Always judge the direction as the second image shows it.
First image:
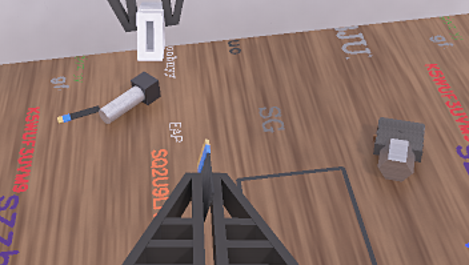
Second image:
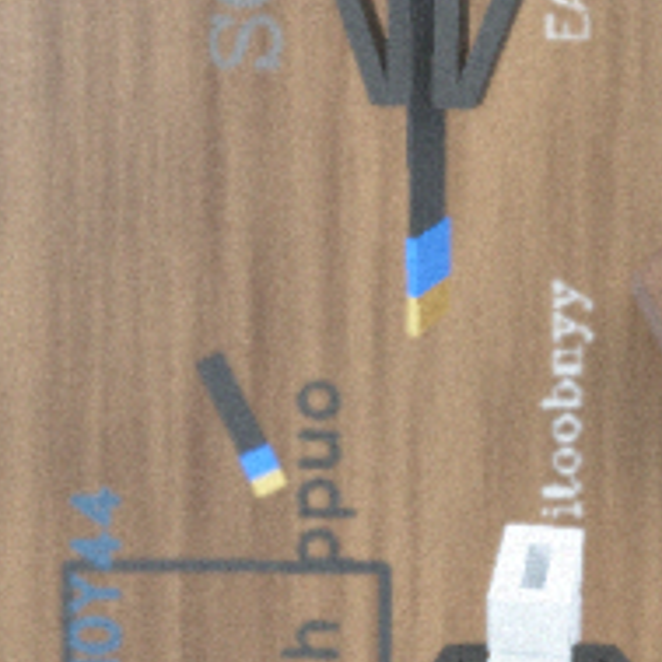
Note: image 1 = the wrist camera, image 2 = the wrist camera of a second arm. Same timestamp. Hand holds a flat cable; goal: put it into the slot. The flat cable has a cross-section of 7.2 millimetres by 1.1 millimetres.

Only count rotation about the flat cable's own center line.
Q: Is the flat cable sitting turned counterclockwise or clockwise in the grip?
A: clockwise

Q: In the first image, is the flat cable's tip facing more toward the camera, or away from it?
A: away
